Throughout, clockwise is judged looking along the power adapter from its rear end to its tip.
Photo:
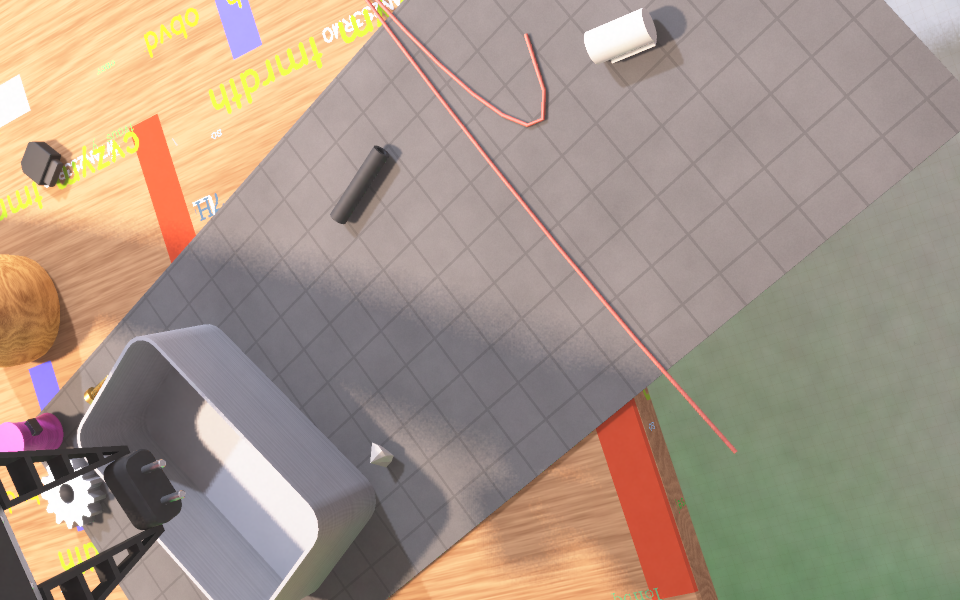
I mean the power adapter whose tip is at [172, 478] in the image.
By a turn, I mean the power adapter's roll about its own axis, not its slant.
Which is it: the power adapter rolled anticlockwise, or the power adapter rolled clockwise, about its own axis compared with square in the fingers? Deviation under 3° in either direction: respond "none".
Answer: Clockwise
